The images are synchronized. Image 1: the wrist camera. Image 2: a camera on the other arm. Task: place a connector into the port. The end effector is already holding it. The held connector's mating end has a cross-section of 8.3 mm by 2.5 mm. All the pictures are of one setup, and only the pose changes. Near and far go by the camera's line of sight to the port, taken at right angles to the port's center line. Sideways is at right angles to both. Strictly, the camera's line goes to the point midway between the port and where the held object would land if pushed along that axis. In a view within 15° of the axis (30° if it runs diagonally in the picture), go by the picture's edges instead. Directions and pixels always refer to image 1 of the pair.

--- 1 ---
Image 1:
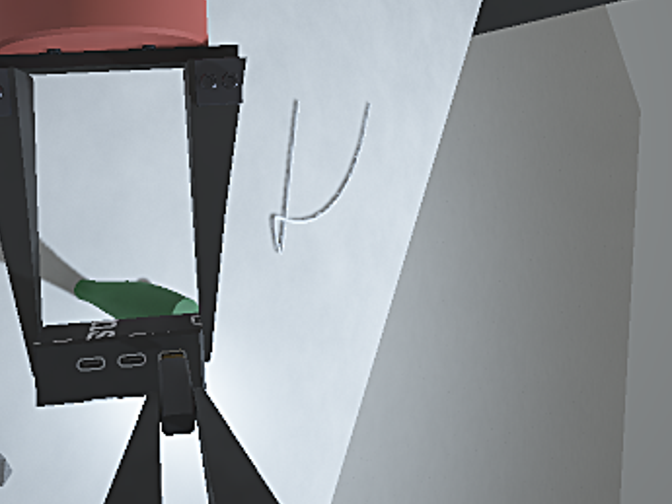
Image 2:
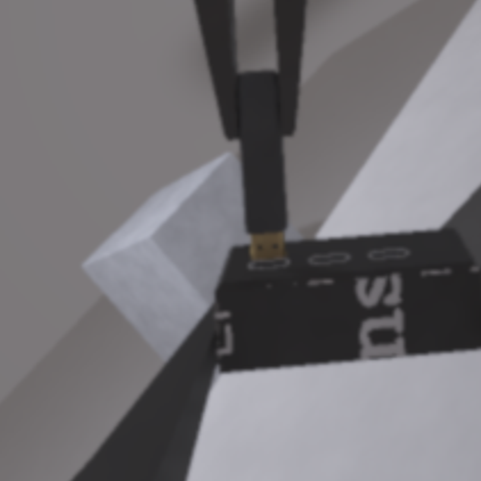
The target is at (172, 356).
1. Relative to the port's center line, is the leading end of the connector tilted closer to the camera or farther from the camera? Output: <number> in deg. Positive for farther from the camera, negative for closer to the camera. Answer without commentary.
0
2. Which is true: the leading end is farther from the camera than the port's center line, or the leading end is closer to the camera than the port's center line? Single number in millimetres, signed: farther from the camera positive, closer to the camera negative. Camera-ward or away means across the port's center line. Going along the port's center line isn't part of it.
0.0
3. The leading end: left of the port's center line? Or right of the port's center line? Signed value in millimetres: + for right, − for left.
0.0
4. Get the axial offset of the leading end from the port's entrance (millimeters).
1.5

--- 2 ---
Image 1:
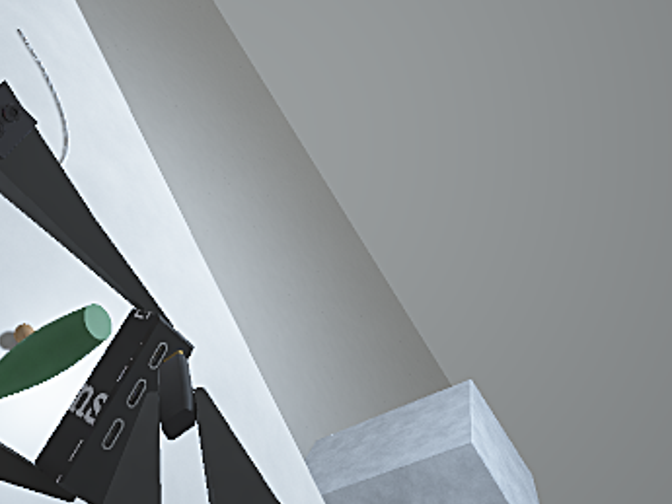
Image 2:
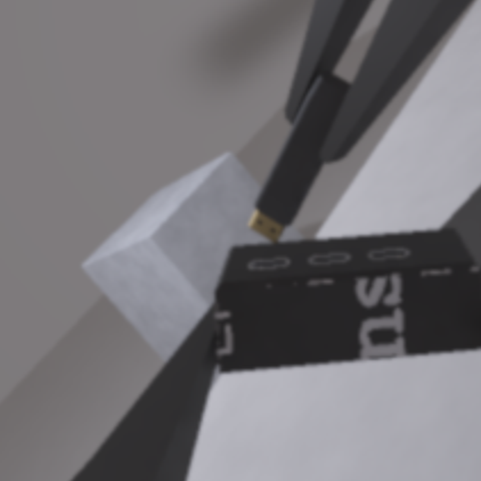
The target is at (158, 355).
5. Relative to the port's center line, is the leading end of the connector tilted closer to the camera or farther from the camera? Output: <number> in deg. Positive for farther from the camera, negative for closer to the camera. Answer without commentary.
28
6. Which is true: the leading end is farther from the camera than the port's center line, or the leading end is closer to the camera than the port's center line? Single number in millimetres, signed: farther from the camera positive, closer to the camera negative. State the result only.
1.1
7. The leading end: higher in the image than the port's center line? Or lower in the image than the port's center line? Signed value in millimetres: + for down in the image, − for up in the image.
-0.7
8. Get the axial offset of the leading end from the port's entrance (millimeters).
7.2

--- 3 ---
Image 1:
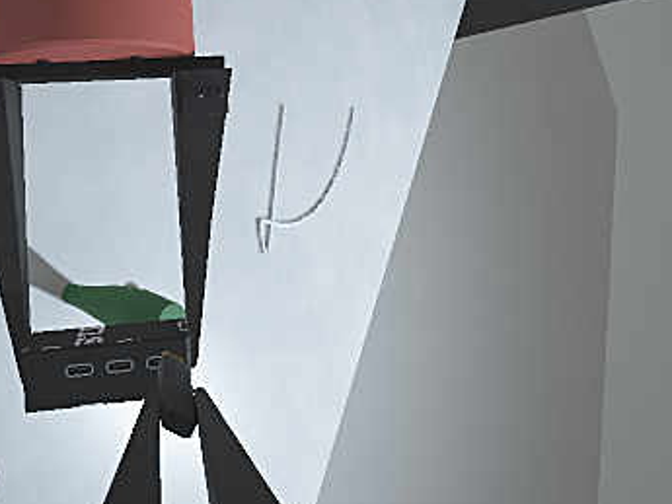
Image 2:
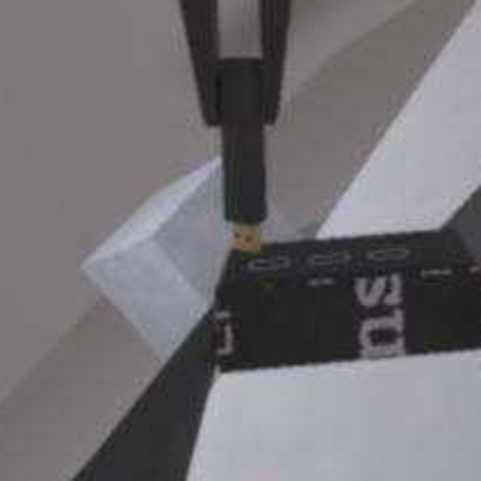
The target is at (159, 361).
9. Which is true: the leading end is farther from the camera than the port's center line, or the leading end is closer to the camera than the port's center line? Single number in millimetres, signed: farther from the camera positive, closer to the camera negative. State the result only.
-2.8
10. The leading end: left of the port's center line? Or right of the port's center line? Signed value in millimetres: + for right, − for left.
4.9
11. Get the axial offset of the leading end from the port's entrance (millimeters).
5.4

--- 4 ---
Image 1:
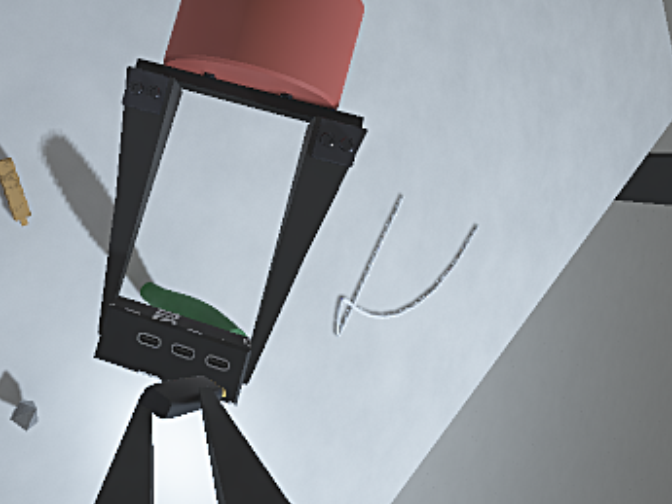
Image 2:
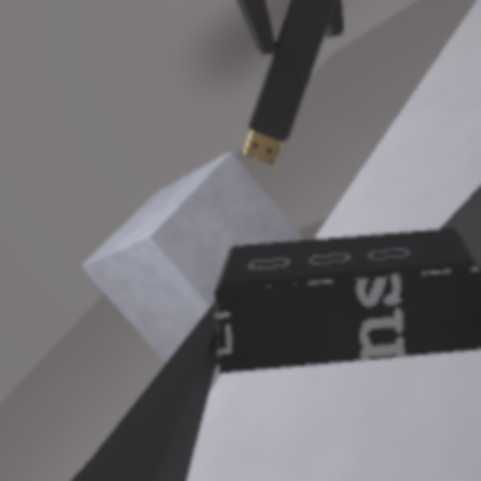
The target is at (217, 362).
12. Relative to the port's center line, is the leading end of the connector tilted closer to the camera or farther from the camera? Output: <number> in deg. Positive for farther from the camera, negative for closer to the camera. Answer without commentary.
10
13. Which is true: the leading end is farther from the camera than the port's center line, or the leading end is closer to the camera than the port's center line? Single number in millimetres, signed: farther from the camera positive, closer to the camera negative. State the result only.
1.1
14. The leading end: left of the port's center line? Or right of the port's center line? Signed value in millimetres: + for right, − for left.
0.8
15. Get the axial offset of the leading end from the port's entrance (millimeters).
25.5
